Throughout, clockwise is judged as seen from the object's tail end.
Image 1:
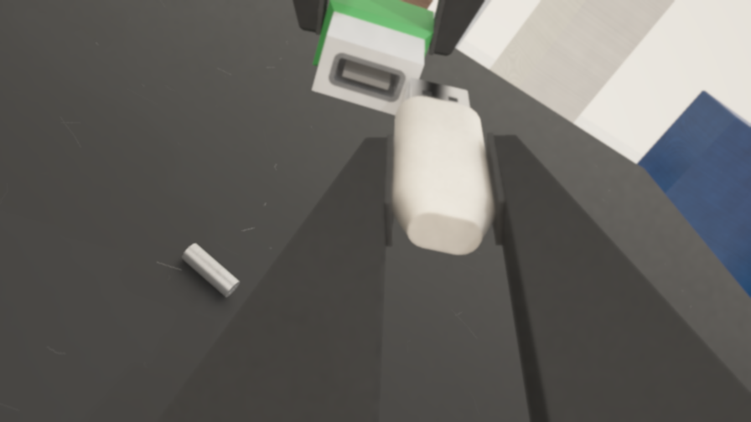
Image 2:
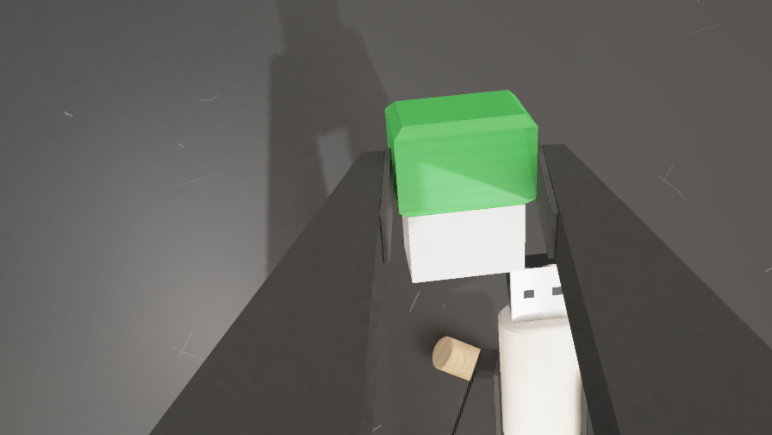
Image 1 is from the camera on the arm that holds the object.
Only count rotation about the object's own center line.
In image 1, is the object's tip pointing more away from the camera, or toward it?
Away
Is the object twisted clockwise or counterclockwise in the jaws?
Clockwise
